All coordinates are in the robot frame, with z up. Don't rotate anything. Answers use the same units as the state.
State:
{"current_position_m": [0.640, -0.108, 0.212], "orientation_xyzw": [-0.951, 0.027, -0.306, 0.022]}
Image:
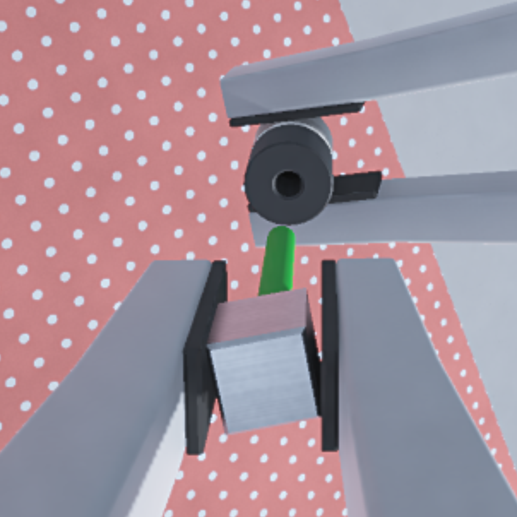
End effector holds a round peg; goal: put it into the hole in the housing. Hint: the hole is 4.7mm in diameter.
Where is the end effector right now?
[0.640, -0.108, 0.212]
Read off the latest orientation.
[-0.951, 0.027, -0.306, 0.022]
